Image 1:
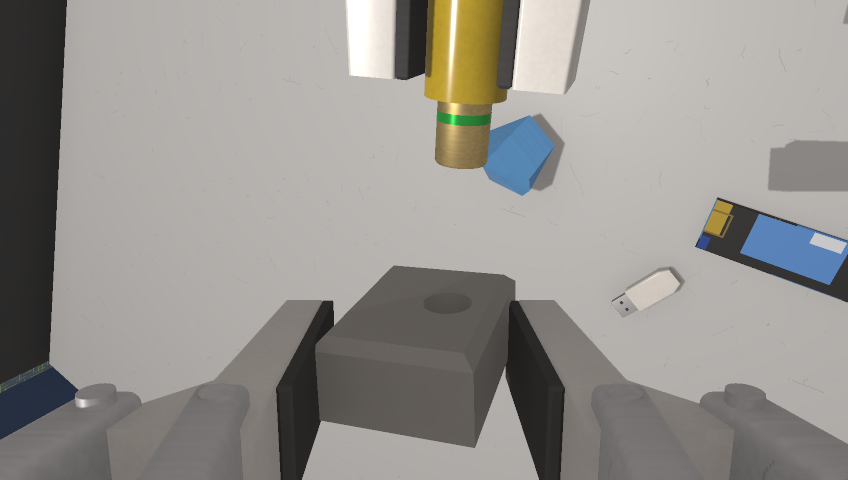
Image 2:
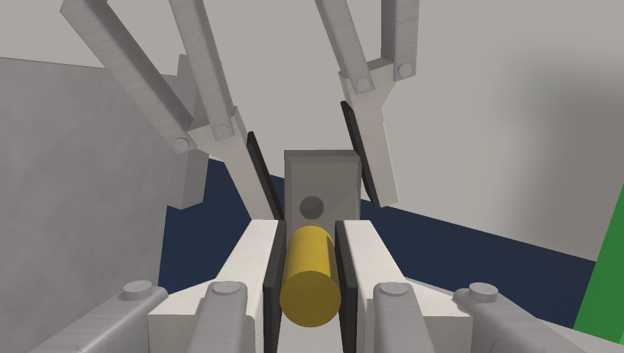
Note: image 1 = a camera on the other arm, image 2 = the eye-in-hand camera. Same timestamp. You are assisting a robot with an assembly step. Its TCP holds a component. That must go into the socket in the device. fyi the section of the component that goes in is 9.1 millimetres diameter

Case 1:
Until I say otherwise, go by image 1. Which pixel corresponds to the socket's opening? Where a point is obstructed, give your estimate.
[447, 302]
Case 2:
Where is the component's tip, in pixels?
[460, 162]
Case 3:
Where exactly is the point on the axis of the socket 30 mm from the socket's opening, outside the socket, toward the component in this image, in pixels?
[442, 143]
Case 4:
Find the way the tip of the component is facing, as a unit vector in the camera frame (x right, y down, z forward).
[-0.04, 0.92, 0.39]
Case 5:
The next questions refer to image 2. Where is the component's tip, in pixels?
[310, 235]
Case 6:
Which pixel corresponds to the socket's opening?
[311, 207]
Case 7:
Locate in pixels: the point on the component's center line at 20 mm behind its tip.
[310, 259]
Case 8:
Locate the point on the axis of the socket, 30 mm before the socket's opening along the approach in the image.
[321, 237]
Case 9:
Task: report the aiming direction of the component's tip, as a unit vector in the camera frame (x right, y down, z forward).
[0.00, -0.20, 0.98]
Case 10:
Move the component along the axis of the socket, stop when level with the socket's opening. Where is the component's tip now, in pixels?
[303, 209]
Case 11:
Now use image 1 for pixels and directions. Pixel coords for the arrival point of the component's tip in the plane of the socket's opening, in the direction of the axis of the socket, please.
[464, 303]
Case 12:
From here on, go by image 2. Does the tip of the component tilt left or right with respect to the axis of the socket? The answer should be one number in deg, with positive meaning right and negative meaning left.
5
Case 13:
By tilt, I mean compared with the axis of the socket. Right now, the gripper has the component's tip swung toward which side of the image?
Right
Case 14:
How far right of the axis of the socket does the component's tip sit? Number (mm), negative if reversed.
-3
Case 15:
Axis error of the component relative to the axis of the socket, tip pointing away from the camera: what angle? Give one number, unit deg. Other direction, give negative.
4
